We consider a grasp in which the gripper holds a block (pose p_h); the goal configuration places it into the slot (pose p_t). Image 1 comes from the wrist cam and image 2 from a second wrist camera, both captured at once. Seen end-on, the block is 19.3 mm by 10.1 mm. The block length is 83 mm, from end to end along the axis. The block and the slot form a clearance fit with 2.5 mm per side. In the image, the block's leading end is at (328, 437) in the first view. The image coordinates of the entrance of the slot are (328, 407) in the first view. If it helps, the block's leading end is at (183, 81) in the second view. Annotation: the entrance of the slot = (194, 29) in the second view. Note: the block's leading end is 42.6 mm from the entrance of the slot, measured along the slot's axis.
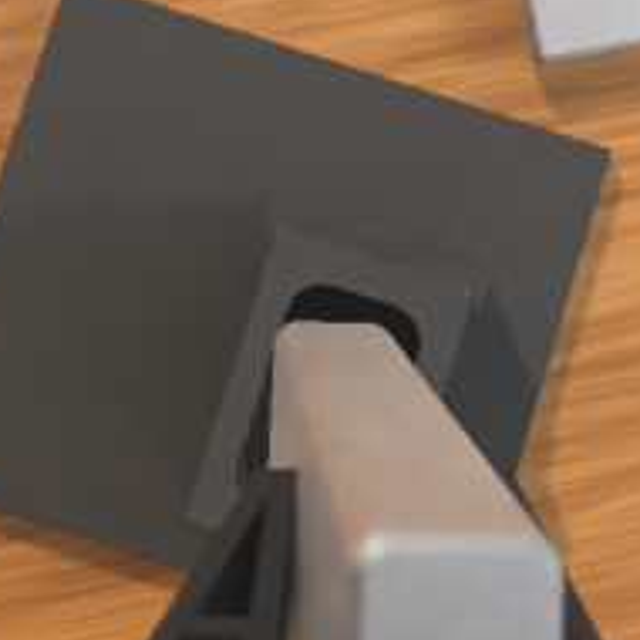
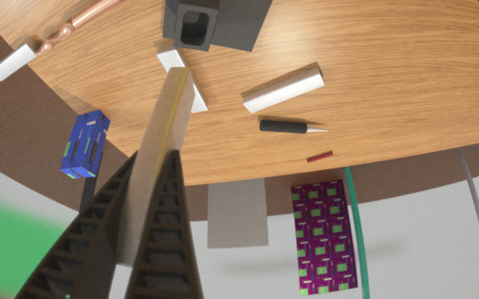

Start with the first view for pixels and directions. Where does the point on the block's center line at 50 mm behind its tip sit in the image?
(383, 581)

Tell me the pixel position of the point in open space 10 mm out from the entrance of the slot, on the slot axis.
(325, 419)

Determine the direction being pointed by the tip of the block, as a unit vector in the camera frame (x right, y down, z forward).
[-0.12, 0.13, 0.98]

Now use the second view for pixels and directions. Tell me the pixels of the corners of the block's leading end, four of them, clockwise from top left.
(170, 67), (189, 67), (194, 95), (177, 94)

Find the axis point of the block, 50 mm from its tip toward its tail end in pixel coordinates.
(154, 178)

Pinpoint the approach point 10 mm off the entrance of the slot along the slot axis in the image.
(192, 38)

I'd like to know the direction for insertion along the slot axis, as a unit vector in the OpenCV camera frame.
[-0.02, -0.87, 0.49]

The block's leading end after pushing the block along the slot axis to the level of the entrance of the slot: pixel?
(192, 32)

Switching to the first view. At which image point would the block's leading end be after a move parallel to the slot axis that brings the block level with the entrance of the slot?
(342, 384)

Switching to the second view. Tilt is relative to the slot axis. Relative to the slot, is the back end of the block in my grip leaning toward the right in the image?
No

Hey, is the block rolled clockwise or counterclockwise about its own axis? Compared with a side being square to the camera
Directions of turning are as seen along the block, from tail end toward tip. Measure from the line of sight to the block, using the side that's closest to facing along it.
Counterclockwise

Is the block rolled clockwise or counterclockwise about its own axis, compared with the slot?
Counterclockwise

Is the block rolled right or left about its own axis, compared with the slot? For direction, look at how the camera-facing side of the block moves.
Left

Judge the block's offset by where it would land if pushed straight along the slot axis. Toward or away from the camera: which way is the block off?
Away from the camera

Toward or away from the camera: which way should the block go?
Toward the camera
